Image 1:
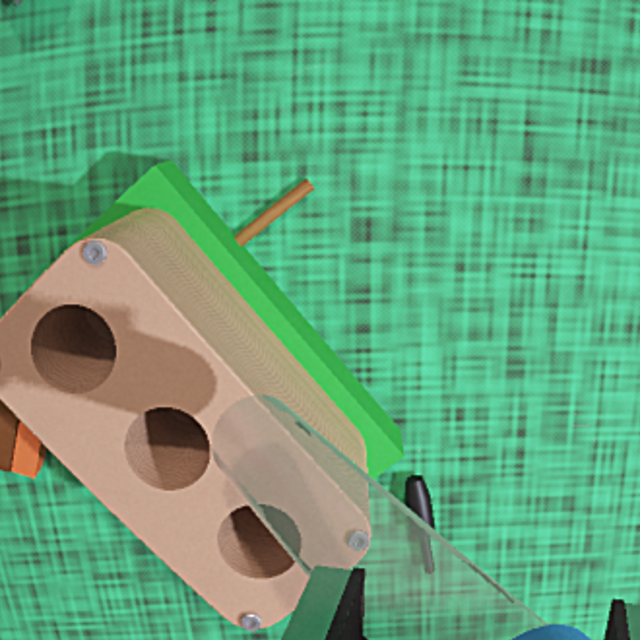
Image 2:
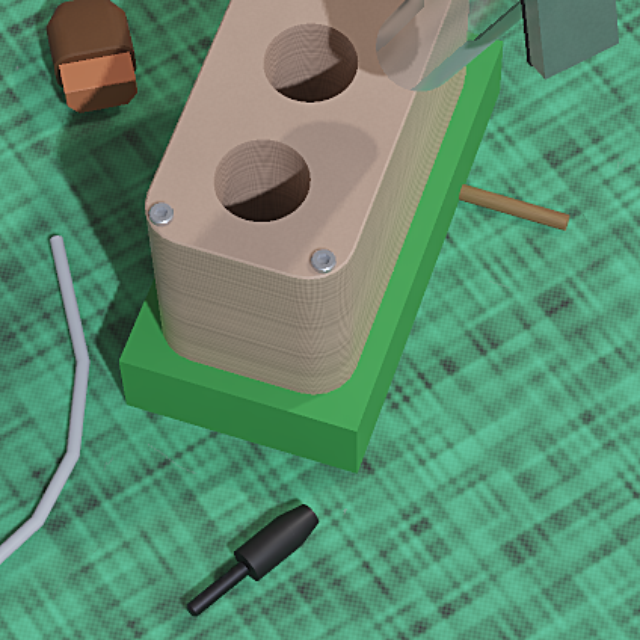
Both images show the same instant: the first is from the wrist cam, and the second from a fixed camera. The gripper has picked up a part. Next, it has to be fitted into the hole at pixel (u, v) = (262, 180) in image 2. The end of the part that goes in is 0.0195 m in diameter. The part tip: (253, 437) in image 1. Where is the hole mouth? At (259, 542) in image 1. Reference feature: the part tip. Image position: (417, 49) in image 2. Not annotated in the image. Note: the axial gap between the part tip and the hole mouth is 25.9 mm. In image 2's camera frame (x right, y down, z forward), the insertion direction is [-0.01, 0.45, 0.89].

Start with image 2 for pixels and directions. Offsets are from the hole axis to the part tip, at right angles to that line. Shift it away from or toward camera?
Toward

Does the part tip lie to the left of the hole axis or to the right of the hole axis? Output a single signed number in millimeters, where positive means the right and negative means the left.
36.0

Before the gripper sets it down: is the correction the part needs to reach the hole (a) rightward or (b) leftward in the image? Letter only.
b

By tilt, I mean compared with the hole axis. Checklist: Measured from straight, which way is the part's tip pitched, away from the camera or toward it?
The tip is pitched 22° away from the camera.
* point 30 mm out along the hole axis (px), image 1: (249, 606)
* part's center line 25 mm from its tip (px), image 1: (297, 482)
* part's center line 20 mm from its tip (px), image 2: (438, 29)
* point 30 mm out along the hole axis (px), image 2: (257, 108)
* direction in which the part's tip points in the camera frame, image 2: [-0.24, 0.09, 0.97]
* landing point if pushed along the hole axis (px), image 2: (415, 113)
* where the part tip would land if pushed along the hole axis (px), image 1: (264, 396)

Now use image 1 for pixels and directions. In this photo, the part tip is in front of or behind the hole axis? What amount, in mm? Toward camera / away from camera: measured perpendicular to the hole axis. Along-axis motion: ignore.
39.5 mm in front

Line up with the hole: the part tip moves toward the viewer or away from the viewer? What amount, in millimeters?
39.5 mm away
